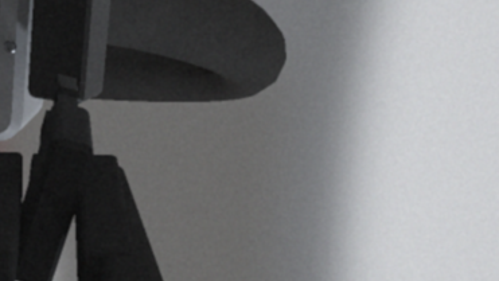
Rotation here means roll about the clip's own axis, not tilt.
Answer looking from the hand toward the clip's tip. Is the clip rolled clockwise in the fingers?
yes

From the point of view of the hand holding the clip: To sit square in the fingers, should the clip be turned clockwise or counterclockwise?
counterclockwise
